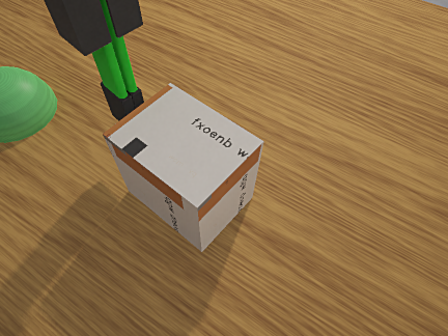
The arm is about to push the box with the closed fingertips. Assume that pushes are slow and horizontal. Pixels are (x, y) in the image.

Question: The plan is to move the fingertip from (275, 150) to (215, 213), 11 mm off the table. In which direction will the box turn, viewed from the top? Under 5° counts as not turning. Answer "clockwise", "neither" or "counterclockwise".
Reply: clockwise
